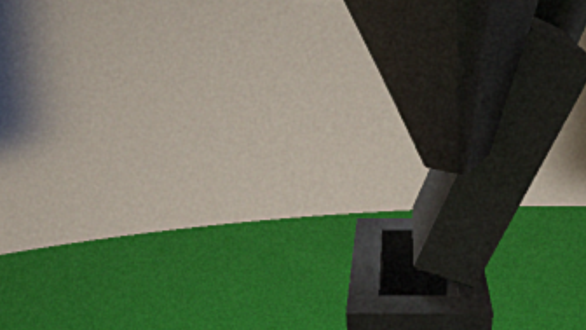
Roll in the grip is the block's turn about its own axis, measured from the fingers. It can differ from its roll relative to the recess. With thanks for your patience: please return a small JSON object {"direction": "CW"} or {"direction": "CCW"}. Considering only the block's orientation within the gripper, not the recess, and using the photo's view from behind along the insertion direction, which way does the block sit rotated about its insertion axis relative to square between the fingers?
{"direction": "CCW"}
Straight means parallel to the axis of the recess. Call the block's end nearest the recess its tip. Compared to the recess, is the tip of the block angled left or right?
Left.
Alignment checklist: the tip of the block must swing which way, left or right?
right
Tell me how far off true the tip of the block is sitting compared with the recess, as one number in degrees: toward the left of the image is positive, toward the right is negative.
21°
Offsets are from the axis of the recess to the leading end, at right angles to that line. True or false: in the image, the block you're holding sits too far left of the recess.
False
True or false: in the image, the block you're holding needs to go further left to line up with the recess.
True
